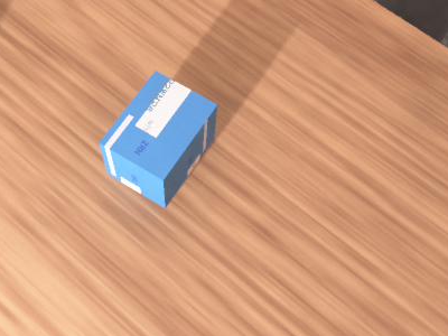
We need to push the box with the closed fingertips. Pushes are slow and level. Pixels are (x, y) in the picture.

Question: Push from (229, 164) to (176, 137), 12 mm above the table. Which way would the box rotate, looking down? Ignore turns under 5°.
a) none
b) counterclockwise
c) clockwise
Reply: b
